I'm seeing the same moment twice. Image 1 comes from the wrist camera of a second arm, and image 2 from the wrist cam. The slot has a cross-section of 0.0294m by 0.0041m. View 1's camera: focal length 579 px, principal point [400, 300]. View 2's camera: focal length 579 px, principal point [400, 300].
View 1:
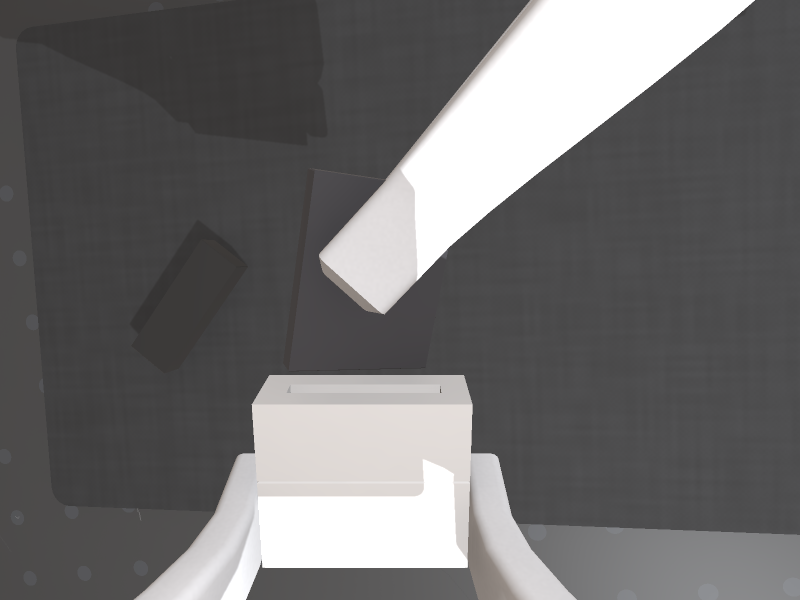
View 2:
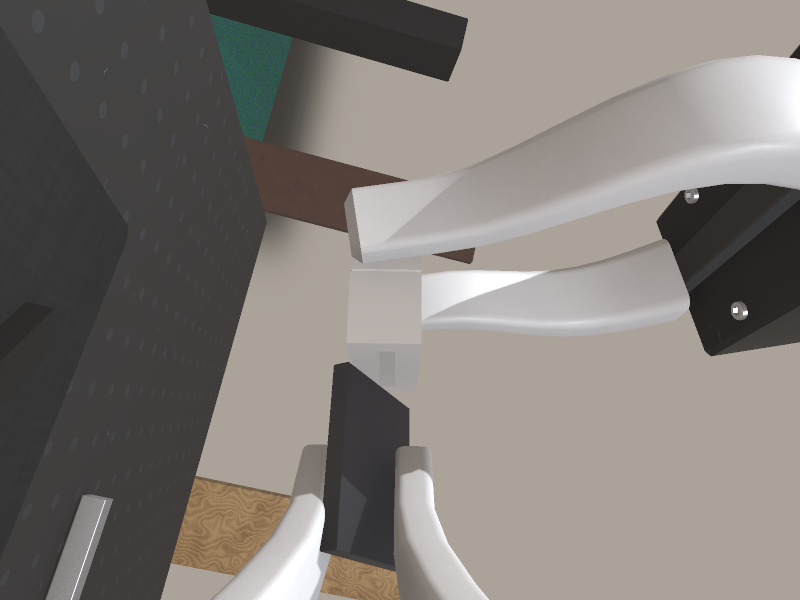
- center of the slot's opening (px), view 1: [364, 388]
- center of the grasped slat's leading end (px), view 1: [357, 366]
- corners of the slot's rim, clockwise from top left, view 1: [290, 384], [439, 384], [441, 393], [286, 393]
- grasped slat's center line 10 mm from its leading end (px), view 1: [365, 317]
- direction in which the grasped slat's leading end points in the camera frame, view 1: [-0.17, 0.96, 0.24]
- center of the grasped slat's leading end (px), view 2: [374, 388]
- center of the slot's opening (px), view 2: [385, 370]
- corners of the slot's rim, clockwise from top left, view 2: [374, 351], [394, 351], [395, 386], [378, 386]
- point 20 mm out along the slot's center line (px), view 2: [383, 461]
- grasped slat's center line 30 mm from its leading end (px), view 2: [369, 528]
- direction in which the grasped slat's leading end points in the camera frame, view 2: [0.01, -0.85, 0.53]
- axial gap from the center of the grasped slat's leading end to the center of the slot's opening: 3.6 mm
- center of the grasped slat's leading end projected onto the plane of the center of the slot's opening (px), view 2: [375, 372]
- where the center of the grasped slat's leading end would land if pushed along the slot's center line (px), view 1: [357, 383]

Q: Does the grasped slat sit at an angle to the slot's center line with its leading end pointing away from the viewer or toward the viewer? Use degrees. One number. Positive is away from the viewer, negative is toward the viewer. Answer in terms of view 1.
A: 1

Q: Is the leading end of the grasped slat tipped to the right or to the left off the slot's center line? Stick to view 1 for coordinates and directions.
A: left

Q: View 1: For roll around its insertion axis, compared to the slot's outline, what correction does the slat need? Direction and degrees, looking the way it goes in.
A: Clockwise 27°

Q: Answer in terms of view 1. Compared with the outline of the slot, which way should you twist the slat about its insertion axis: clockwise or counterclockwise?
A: Twist it clockwise.

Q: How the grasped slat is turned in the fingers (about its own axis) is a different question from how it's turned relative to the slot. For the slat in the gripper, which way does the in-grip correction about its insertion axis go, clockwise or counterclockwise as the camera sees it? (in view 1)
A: clockwise

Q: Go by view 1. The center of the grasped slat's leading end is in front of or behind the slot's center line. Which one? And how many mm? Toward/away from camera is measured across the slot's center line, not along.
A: behind, 2.6 mm

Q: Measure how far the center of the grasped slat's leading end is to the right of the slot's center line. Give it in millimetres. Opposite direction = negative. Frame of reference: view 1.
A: -1.3
